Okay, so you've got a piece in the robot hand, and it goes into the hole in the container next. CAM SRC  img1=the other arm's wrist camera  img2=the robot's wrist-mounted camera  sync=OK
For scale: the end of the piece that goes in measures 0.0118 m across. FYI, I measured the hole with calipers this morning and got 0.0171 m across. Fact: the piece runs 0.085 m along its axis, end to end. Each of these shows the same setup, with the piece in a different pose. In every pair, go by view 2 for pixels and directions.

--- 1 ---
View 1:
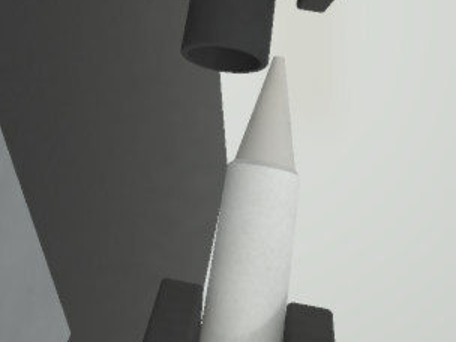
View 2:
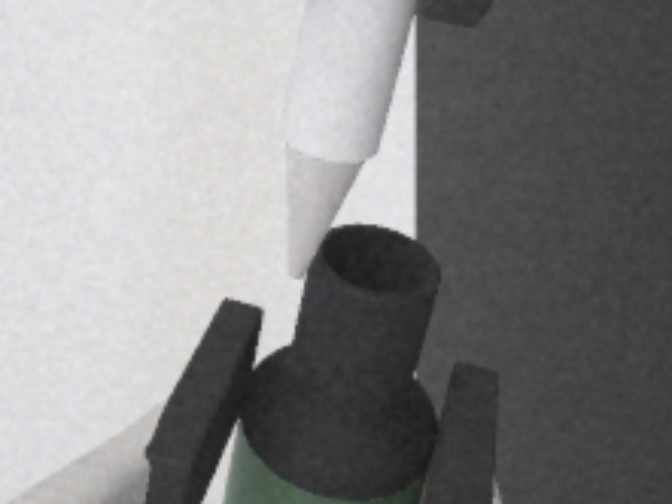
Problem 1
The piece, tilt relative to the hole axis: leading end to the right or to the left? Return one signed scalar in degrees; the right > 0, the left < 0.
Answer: -2

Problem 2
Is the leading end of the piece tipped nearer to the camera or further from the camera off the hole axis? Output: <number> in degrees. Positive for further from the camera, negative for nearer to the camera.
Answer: 0

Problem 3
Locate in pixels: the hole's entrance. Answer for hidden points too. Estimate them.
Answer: [376, 259]

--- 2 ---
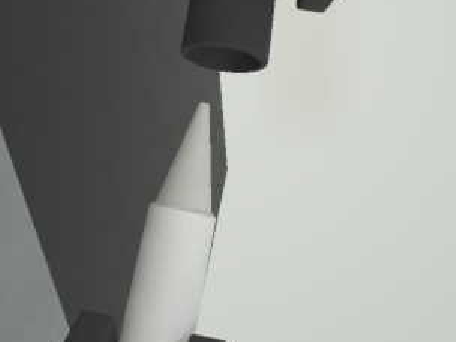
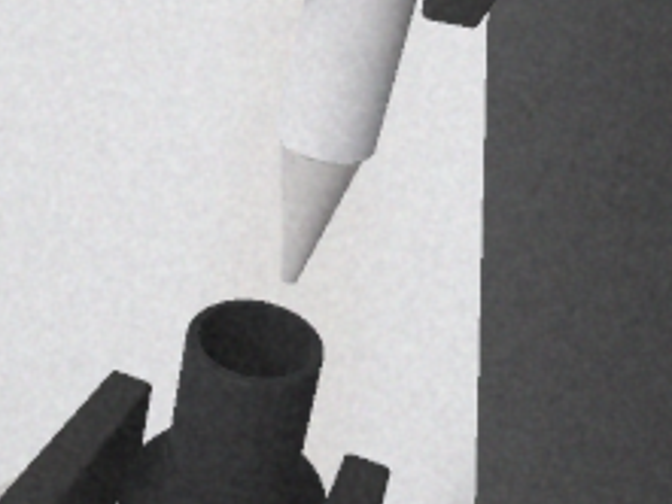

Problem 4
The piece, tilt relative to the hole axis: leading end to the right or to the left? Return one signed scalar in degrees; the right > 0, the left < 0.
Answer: -2

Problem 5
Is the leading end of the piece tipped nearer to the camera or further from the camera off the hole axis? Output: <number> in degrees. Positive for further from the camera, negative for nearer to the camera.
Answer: 0

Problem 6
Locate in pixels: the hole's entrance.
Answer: [256, 339]

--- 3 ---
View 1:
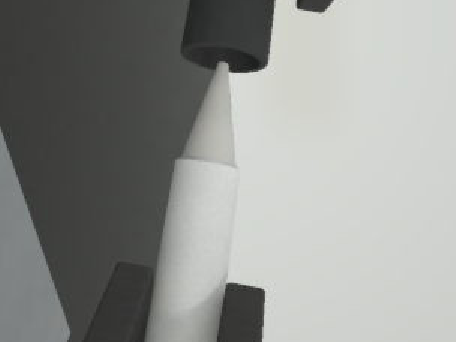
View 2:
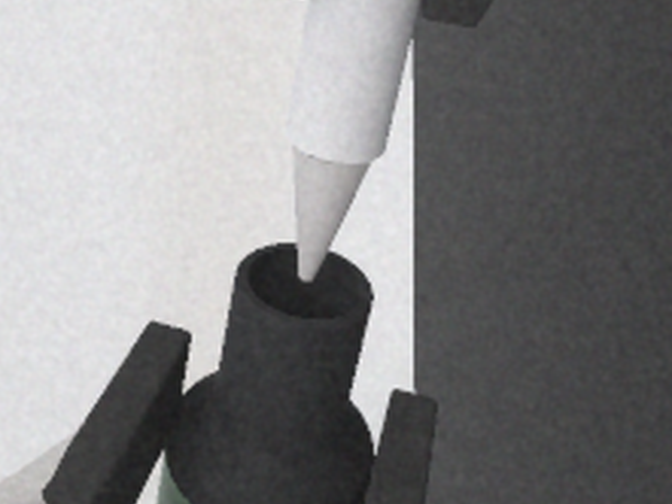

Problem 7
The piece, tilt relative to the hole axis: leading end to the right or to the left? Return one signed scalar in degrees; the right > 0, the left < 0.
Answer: 0

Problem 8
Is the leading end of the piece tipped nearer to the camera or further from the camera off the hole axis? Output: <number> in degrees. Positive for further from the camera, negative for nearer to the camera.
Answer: 0

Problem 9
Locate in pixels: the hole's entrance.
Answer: [305, 281]

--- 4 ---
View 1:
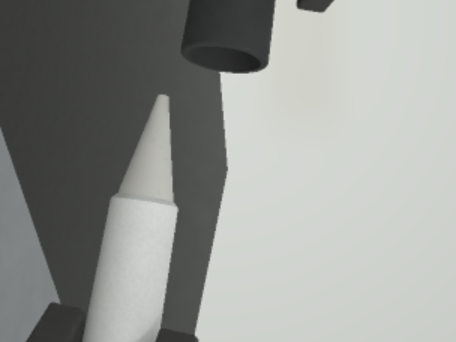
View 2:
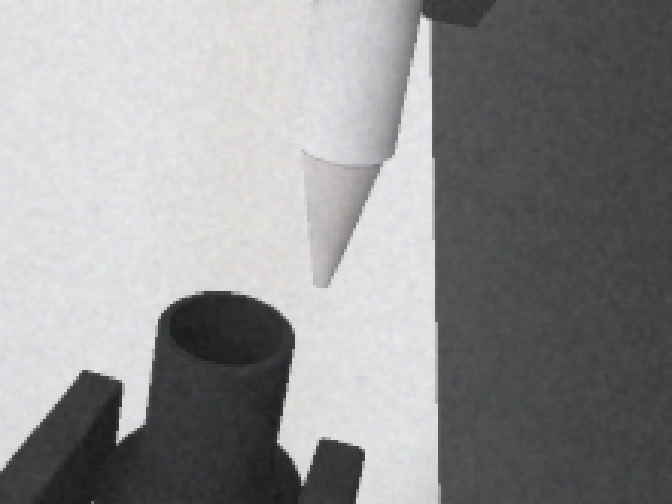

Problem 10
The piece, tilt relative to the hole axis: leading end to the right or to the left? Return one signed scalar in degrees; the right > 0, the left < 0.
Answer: 1

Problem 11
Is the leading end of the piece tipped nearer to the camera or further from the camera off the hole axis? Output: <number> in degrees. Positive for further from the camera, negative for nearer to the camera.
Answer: 2

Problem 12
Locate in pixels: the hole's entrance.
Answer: [227, 329]
